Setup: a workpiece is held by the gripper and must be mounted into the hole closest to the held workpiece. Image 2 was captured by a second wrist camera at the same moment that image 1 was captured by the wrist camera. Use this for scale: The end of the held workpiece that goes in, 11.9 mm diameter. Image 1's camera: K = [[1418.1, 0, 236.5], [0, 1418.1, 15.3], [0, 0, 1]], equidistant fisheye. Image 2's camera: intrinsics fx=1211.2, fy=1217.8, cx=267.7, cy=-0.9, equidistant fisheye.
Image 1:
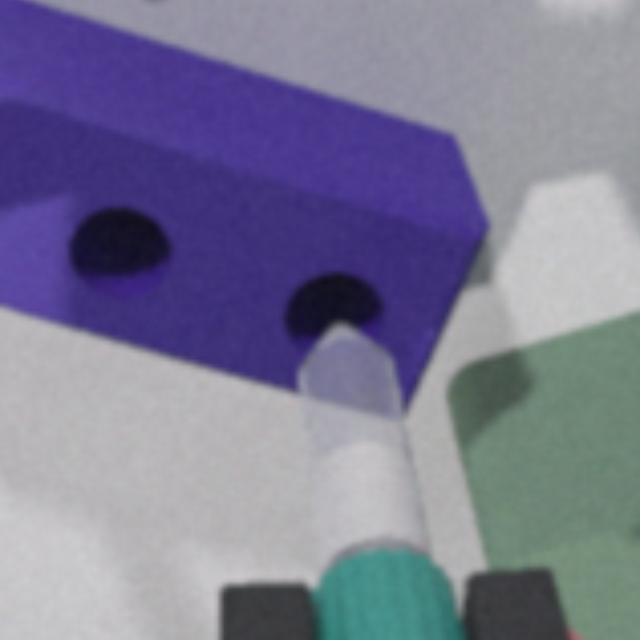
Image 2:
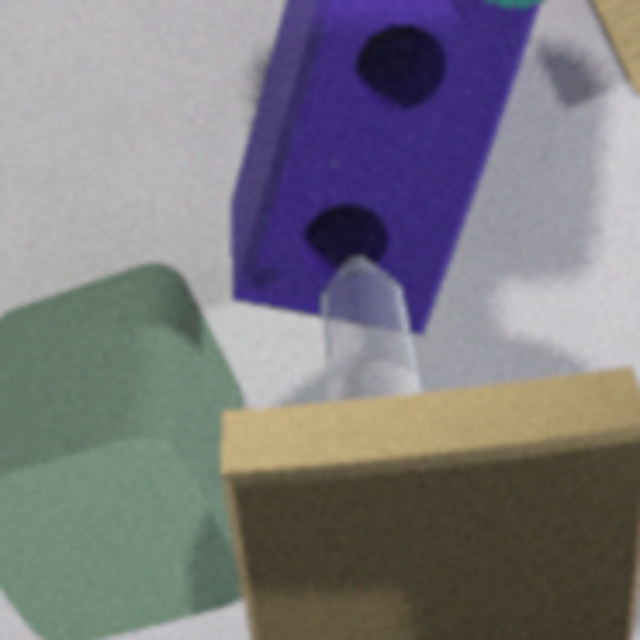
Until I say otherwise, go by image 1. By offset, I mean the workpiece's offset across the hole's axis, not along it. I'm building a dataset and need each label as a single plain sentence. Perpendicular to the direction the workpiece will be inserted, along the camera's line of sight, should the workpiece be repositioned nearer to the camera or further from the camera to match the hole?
It should be repositioned further from the camera.

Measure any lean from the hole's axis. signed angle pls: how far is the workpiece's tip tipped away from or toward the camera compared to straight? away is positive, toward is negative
-2°

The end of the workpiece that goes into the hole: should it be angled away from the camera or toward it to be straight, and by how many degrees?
Away from the camera, 2°
